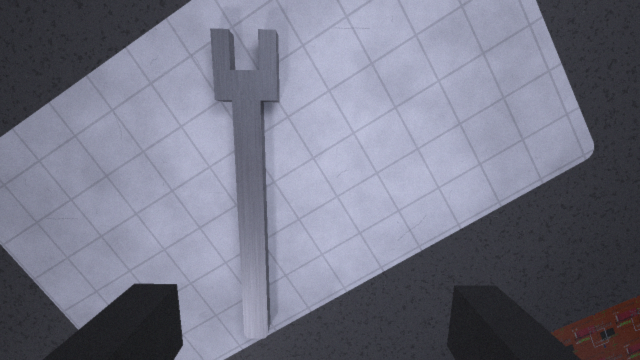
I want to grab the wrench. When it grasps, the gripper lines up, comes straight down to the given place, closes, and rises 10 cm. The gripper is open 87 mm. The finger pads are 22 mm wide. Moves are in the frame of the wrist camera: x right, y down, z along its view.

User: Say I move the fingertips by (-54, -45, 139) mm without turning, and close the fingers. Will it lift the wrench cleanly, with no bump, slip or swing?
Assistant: Yes.

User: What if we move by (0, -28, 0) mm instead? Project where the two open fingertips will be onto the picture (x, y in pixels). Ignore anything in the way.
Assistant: (183, 226) and (447, 228)

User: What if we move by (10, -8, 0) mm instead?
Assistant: (213, 286) and (477, 288)

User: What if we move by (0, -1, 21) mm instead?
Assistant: (211, 280) and (421, 282)

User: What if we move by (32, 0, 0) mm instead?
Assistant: (280, 311) and (543, 312)

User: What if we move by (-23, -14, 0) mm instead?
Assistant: (113, 268) and (378, 270)

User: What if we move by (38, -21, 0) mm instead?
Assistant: (298, 247) and (561, 249)

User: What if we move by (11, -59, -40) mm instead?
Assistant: (124, 88) and (618, 95)

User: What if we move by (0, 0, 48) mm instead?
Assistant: (233, 263) and (401, 264)
